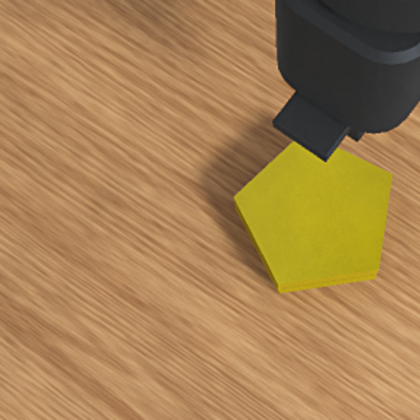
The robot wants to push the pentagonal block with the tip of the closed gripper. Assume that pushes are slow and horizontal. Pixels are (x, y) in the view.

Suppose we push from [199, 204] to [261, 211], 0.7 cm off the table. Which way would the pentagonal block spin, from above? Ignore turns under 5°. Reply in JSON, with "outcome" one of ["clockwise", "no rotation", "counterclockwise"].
{"outcome": "no rotation"}

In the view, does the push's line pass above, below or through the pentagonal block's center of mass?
Through it

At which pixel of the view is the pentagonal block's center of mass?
[316, 216]
